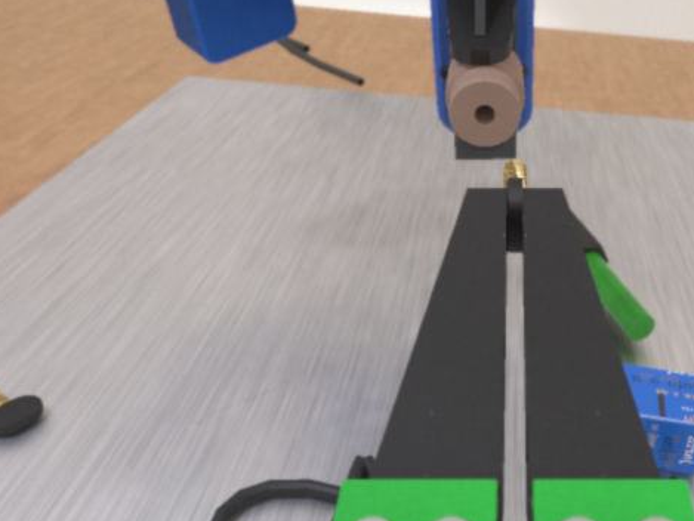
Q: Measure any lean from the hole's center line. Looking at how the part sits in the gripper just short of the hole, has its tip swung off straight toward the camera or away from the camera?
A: Its tip has swung 2° toward the camera.

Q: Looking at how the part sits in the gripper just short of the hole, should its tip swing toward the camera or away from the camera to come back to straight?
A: Its tip should swing 2° away from the camera.

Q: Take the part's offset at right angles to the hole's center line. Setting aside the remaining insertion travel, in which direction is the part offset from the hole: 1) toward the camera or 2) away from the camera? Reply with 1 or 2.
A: 1

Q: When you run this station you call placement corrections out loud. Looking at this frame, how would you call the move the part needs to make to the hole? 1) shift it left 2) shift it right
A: 1

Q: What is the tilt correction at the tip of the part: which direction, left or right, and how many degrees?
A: Left, 2°

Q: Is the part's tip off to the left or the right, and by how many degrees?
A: The right, 2°

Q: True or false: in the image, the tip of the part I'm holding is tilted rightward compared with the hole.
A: True
